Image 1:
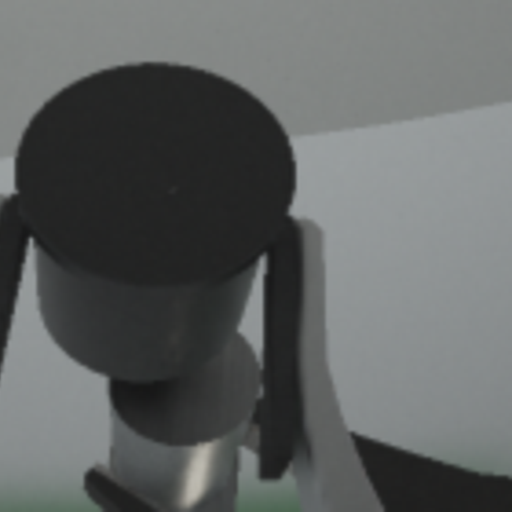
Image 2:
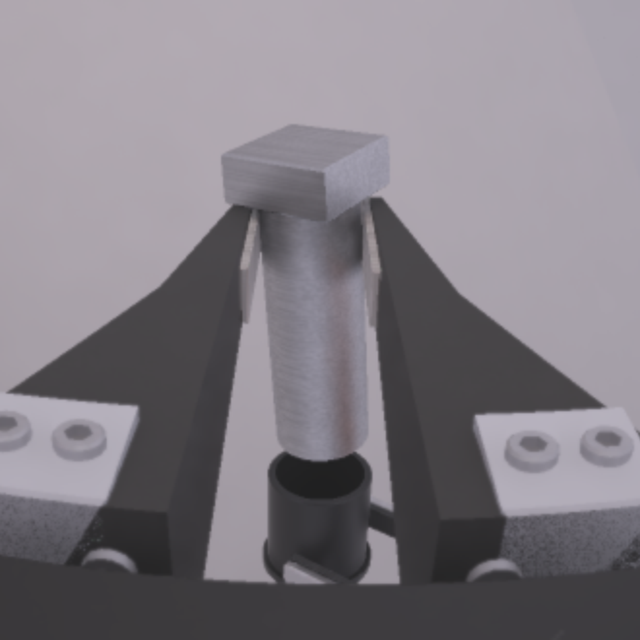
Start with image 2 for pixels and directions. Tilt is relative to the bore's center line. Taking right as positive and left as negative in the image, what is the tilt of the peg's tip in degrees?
4.3°
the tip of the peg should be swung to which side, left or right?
left
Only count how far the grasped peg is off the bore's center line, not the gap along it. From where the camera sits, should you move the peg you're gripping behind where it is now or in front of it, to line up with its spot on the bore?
Behind
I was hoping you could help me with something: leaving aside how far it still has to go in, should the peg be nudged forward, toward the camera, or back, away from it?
back
